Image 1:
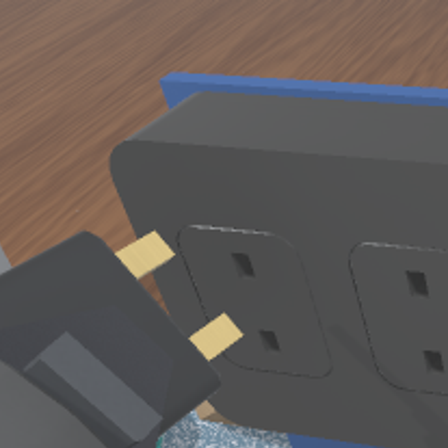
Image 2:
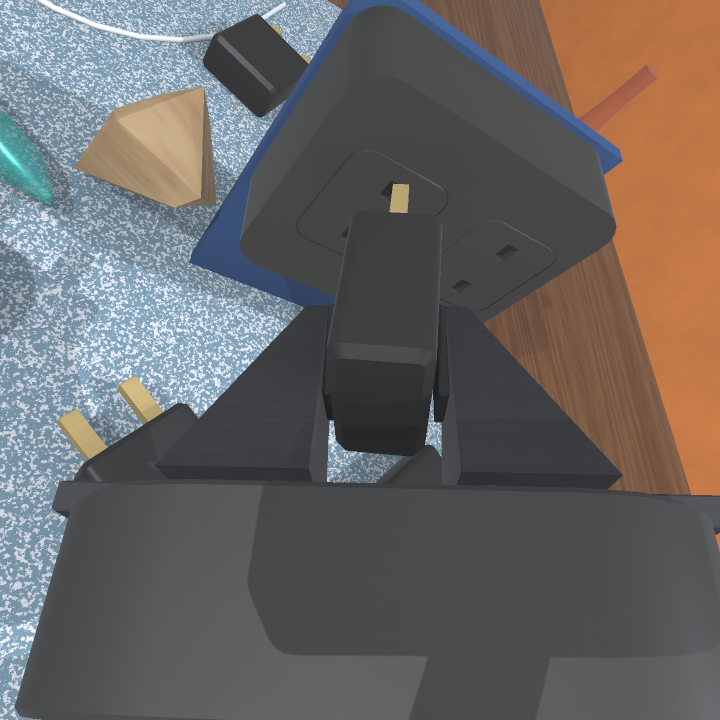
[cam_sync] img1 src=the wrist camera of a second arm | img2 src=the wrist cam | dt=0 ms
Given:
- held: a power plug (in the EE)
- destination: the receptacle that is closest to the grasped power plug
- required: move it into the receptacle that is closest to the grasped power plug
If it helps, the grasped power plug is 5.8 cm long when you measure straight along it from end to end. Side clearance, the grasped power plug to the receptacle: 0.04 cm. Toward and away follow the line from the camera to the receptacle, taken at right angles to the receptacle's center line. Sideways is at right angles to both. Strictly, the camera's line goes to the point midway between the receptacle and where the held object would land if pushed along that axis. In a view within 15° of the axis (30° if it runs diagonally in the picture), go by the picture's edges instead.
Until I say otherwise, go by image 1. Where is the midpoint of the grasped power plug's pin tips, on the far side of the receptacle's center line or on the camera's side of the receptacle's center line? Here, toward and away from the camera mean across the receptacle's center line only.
Camera's side

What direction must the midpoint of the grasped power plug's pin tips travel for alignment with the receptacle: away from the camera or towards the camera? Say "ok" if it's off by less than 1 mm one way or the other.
Away

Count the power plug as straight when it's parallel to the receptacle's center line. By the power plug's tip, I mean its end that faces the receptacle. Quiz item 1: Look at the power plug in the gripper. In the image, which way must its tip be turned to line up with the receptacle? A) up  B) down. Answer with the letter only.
A

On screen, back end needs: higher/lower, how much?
Lower, 7°

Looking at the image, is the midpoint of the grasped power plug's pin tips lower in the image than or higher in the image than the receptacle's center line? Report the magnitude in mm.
Higher, 12.1 mm

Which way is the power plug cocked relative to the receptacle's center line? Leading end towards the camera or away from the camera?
Towards

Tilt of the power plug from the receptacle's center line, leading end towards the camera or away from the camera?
Towards

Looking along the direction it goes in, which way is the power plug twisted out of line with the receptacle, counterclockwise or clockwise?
It's twisted 35° counterclockwise out of line.

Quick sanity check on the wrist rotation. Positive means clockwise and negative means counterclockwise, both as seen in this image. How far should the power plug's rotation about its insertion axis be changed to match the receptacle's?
35°
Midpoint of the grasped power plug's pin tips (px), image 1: (197, 286)
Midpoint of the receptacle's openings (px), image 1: (257, 305)
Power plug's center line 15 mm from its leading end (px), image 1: (149, 317)
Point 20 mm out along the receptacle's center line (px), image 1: (213, 350)
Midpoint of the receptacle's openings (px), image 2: (369, 214)
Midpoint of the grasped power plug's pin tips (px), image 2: (399, 227)
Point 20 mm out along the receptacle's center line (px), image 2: (367, 266)
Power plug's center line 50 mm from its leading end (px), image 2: (382, 380)
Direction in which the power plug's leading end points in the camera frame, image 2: [0.11, -0.80, 0.59]
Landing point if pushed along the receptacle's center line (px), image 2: (399, 182)
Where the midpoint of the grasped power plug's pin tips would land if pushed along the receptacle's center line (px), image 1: (237, 249)
